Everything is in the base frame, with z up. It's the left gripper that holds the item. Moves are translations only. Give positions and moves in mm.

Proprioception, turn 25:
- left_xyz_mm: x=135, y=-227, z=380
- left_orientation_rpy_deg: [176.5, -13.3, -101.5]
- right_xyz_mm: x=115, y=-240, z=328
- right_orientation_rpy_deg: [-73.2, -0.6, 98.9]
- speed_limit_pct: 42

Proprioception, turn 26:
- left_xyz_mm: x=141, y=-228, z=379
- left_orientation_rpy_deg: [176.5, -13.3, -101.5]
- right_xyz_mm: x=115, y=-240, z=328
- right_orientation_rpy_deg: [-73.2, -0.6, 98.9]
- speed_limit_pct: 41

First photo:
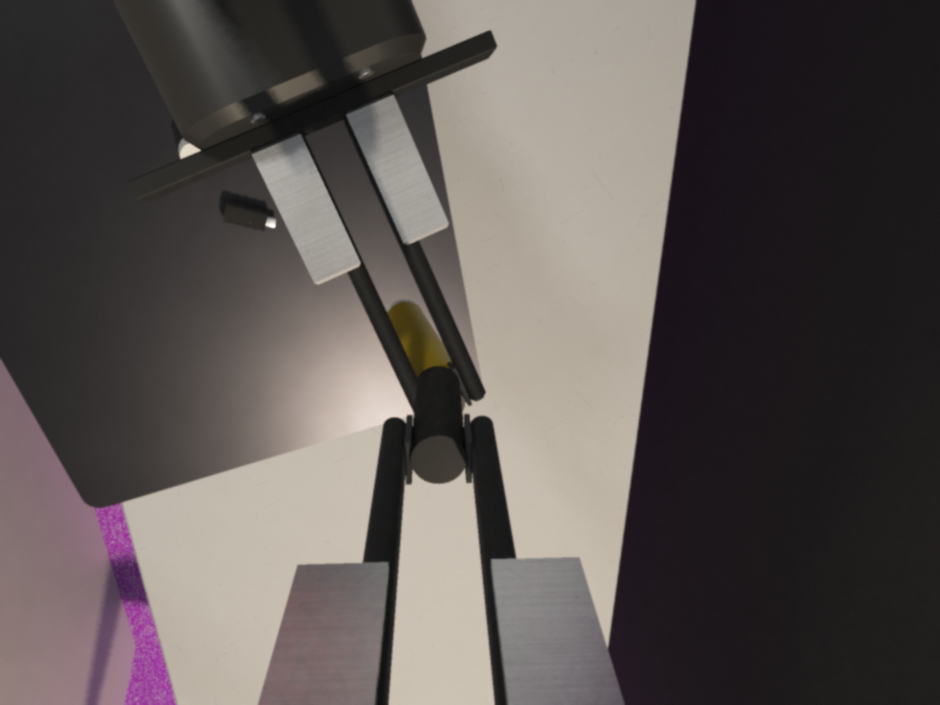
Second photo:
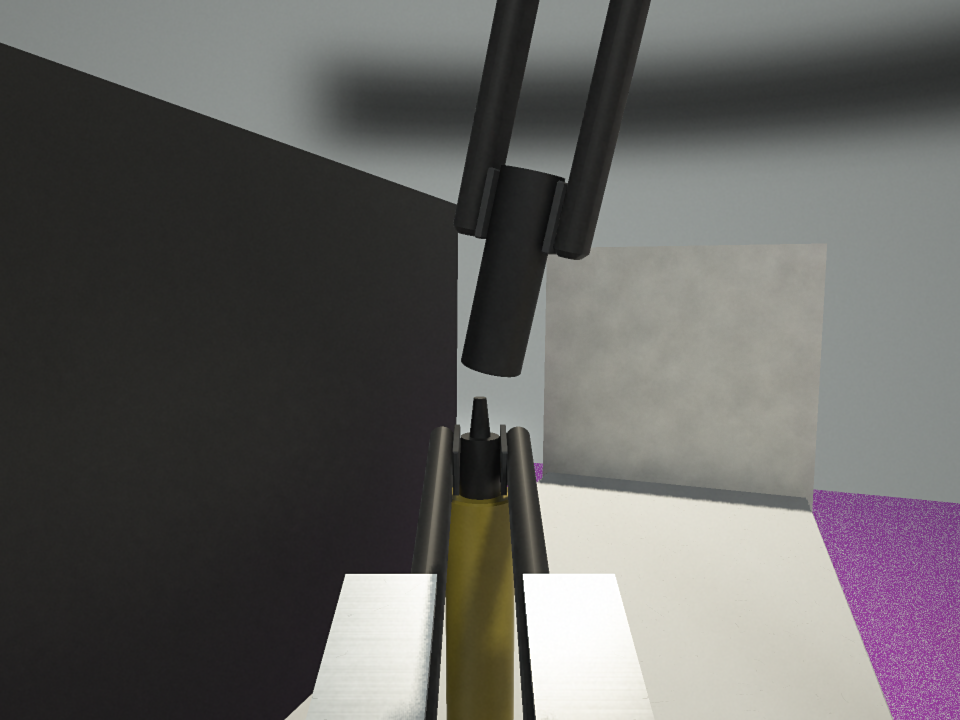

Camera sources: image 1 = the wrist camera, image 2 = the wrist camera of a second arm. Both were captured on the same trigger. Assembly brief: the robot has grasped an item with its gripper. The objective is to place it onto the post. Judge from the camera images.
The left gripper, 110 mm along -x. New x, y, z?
x=31, y=-228, z=379

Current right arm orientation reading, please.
[-73.2, -0.6, 98.9]
